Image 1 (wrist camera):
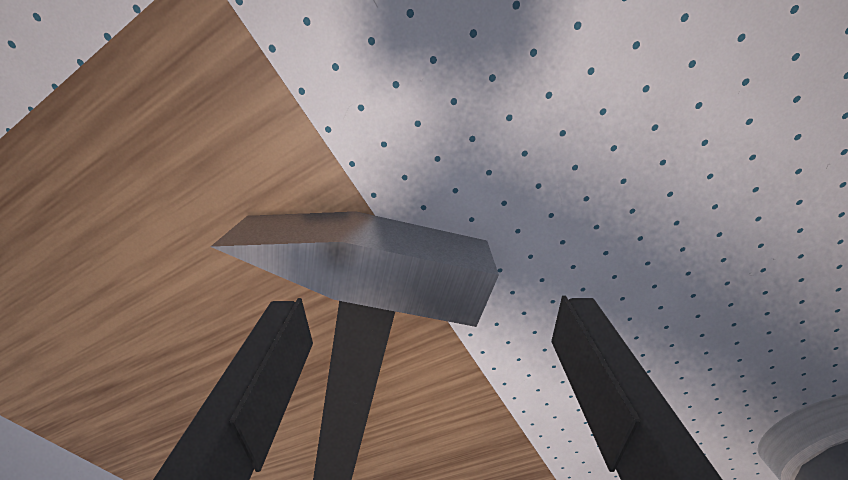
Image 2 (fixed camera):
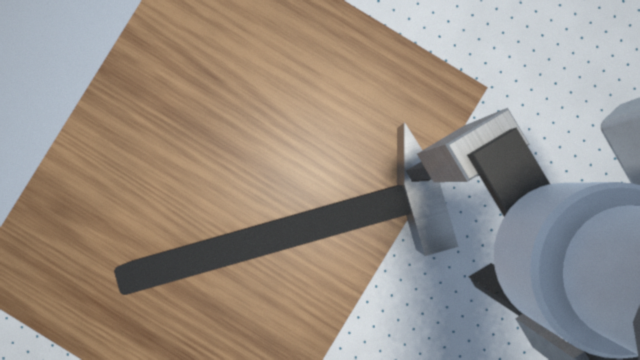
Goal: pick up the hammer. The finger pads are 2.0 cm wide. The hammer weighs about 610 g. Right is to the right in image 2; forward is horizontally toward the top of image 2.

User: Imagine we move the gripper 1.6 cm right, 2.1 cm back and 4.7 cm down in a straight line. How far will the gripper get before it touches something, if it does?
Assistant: About 2.8 cm
